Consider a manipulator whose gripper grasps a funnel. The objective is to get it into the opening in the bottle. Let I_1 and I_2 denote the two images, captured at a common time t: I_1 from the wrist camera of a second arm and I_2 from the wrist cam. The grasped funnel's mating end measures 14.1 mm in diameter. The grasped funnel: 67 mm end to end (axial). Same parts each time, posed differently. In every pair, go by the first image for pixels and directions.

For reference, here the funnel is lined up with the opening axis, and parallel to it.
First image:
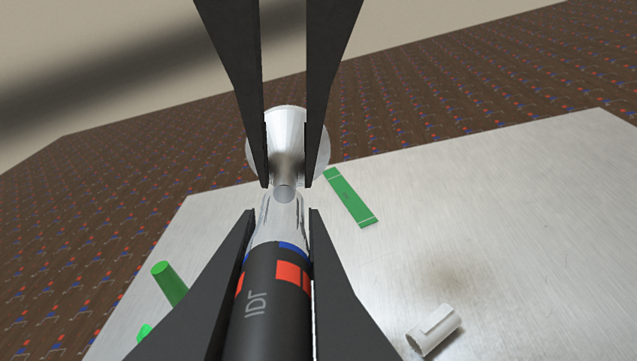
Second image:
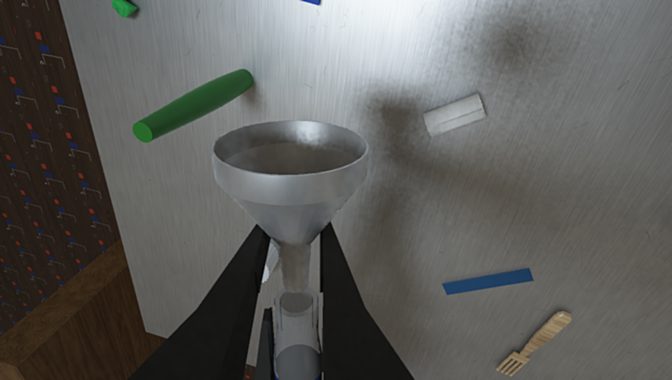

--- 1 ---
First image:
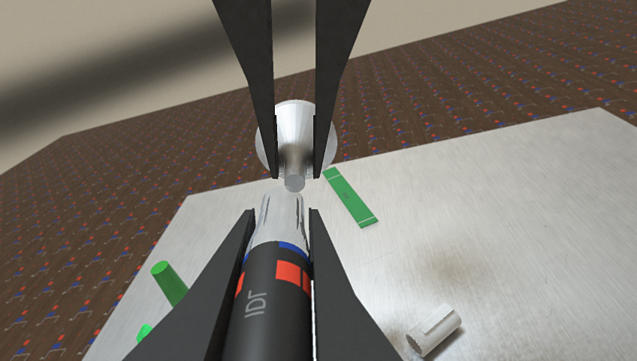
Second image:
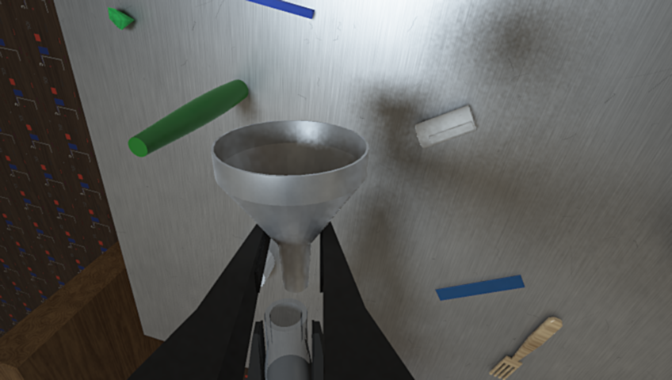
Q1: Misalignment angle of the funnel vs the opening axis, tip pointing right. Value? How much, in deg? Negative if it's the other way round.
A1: 0
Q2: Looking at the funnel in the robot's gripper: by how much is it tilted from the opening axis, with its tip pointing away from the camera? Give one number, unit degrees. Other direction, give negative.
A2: 0
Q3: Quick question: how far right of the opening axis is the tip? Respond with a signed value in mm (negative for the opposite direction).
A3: 5
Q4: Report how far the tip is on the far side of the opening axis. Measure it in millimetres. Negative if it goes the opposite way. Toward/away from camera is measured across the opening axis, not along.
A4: -1
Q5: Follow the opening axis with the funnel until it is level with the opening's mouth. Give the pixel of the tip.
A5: (293, 202)
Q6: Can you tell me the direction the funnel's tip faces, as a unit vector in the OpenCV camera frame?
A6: [0.04, 0.46, -0.89]

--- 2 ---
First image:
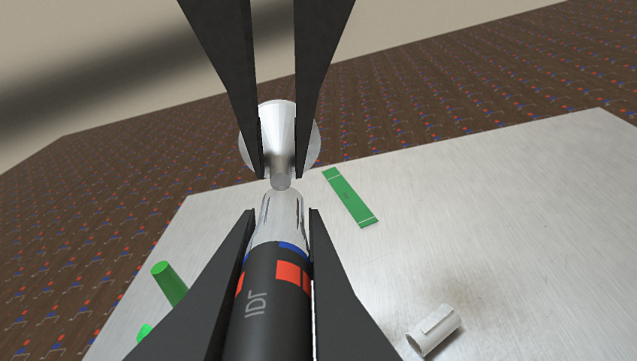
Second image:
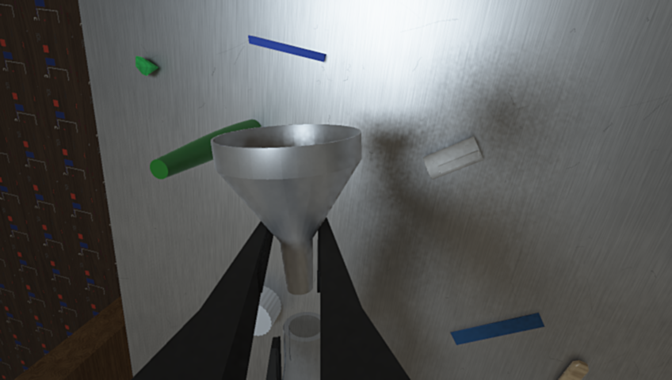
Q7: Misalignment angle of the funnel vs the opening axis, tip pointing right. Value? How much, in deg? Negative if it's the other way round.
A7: 3
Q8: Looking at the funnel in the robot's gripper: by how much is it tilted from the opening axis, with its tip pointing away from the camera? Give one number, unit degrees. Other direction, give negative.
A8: -1
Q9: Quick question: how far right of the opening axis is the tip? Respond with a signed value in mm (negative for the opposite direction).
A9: -2
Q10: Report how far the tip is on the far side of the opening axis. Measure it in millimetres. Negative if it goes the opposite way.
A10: -1
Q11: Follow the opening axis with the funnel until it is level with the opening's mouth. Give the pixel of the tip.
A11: (278, 202)
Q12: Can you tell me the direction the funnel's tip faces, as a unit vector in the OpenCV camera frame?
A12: [0.10, 0.45, -0.89]

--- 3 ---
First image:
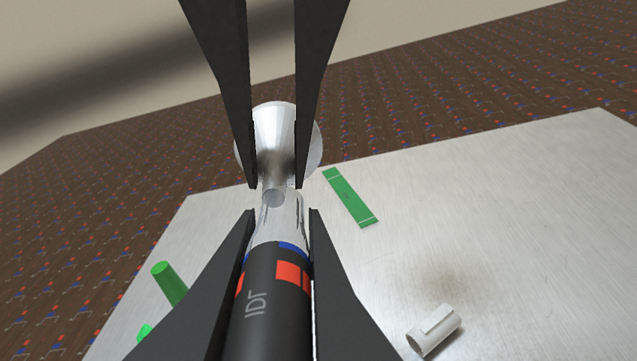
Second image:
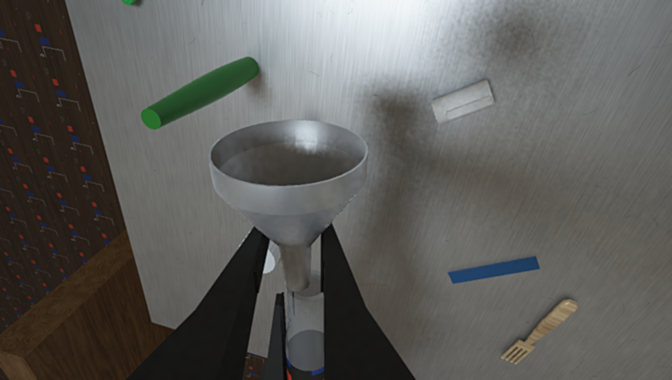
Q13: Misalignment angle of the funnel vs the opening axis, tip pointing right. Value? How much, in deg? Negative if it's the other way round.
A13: 1
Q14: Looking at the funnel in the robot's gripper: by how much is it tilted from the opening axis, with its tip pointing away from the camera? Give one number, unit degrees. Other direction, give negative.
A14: 2
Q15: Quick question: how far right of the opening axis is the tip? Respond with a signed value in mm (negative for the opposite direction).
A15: -5
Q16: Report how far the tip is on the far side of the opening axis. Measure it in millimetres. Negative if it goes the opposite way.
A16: -1
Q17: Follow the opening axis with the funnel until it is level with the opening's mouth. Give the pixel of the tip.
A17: (272, 201)
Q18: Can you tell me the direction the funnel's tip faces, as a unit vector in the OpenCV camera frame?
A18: [0.05, 0.50, -0.86]

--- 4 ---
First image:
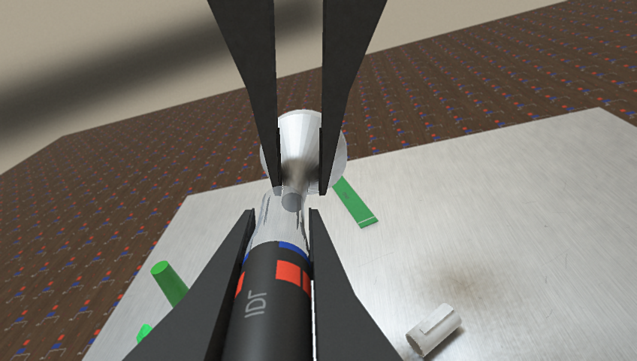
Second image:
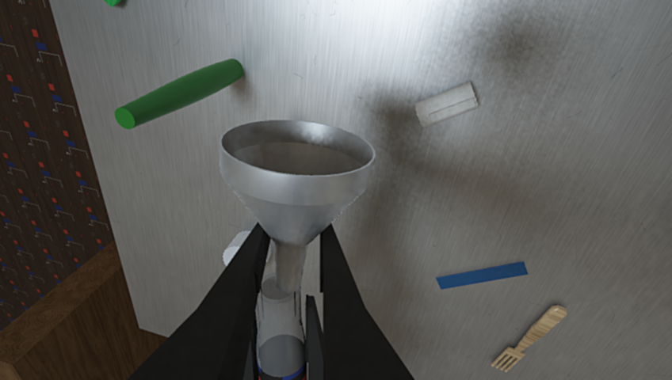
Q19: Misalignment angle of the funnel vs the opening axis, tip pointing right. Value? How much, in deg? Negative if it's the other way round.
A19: -5
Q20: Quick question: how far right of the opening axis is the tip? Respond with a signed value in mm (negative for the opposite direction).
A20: 5
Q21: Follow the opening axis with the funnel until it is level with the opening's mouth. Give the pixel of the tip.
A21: (292, 204)
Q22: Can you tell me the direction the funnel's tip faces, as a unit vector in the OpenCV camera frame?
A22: [-0.05, 0.45, -0.89]
